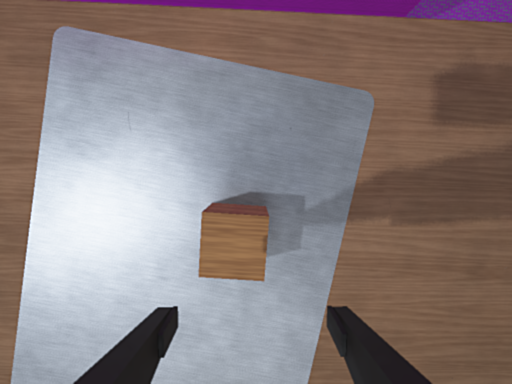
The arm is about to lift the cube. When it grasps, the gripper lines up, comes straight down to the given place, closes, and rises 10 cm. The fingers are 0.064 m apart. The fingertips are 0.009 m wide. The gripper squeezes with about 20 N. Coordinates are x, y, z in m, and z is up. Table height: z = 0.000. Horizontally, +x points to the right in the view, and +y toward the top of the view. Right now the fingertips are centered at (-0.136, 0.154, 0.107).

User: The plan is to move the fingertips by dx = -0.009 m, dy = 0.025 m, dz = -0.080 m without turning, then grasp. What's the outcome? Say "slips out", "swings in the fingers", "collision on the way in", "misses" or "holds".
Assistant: holds

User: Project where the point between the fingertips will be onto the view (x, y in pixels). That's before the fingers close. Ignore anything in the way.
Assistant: (240, 220)
